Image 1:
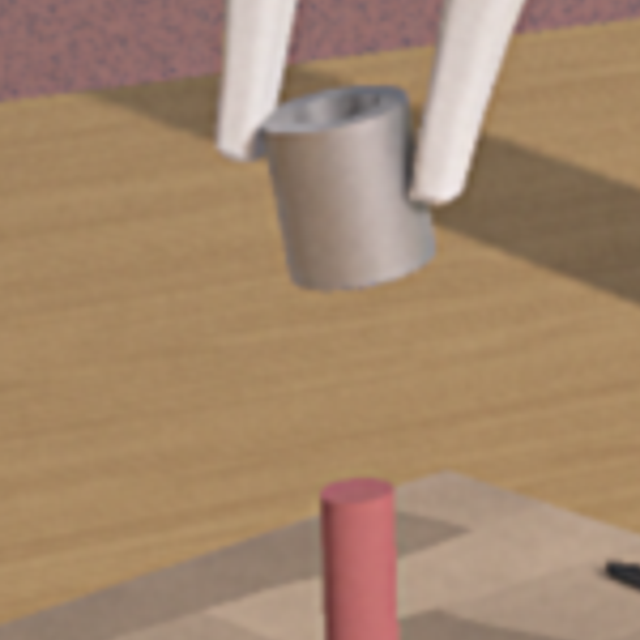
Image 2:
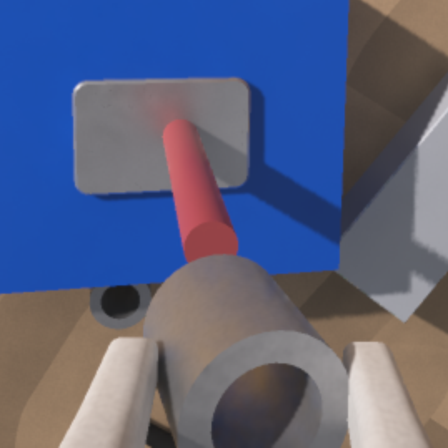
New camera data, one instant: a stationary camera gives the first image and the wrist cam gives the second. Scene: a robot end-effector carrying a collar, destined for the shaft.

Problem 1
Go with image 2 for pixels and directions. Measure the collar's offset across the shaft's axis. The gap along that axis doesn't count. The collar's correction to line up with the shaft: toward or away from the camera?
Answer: Away
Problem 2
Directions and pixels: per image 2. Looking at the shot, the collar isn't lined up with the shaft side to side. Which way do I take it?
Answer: Right
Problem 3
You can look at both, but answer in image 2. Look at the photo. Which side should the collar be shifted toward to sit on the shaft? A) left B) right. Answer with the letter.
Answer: B
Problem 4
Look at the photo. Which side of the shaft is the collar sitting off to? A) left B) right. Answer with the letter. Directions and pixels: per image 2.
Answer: A
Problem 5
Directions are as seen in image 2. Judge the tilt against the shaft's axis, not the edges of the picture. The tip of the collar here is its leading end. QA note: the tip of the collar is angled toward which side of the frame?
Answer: Left
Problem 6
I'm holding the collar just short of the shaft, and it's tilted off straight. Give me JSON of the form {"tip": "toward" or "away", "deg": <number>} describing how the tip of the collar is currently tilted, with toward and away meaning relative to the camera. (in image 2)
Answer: {"tip": "away", "deg": 2}
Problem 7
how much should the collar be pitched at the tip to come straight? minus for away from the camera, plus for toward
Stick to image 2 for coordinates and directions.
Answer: +2°
